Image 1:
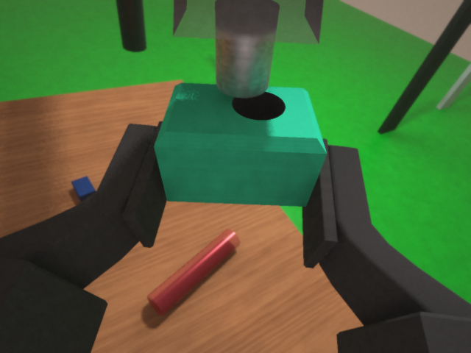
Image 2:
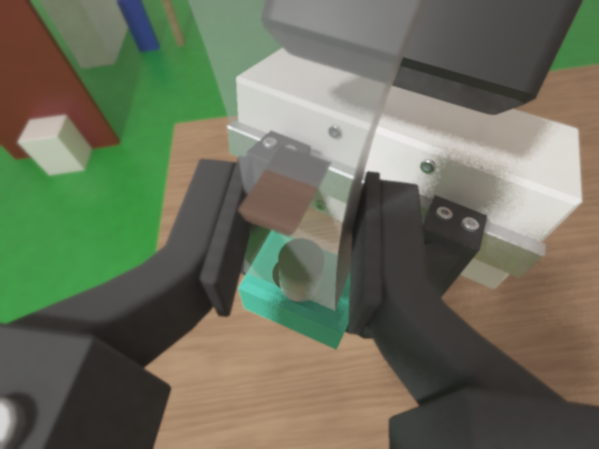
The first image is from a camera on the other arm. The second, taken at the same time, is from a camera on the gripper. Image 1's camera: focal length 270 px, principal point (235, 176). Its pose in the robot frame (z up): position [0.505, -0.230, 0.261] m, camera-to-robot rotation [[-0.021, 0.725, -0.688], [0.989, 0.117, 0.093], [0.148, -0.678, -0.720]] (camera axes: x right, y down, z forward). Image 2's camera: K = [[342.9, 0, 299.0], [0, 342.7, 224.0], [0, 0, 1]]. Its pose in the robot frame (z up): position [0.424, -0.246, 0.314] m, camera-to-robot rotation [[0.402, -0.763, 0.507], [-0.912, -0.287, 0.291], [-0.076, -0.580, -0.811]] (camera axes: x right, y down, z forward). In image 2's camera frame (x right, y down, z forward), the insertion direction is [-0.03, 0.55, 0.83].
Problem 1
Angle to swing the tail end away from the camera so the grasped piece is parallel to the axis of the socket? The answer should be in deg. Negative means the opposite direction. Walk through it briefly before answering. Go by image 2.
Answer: Tip at (299, 283)
50 mm back along its center line: (307, 125)
If it were straight, that would be at (312, 122)
The difference has a component of 3.6 px closer to the camera
At about 5.26 px/mm, that's 3.6 / 5.26 = 0.7 mm
Its tail end leans asin(0.7 / 50) = 1° that way, so its tip points farther from the camera
Answer: 1

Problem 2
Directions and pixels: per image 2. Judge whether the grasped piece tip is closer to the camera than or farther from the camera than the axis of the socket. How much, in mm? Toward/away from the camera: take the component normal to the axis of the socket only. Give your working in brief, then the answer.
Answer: Image 2: tip at (299, 283), socket at (291, 273)
Image 1: tip at (242, 85), socket at (258, 104)
Let g be the gap along the axis, d the offset away from image 2's camera, and s the offset to the right in image 2
s ≈ 2.2 mm
In image 2 it looks -2.3 mm out along the axis: 0.43 g + 0.9 d - 0.03 s = -2.3
In image 1 it looks 3.3 mm out along the axis: 0.85 g - 0.47 d - 0.24 s = 3.3
Solving: g = 2.5 mm, d = -3.7 mm
Answer: Closer, 3.7 mm

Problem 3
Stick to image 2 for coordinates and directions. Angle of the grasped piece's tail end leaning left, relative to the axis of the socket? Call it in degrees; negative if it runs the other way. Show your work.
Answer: Tip at (299, 283)
50 mm back along its center line: (307, 125)
If it were straight, that would be at (312, 122)
The difference has a component of 4.6 px left
At about 7.87 px/mm, that's 4.6 / 7.87 = 0.6 mm
Its tail end leans asin(0.6 / 50) = 1° that way, so its tip points right
Answer: 1
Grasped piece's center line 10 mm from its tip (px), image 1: (245, 28)
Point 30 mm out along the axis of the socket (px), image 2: (293, 204)
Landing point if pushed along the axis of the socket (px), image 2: (299, 287)
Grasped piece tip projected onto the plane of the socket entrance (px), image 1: (241, 96)
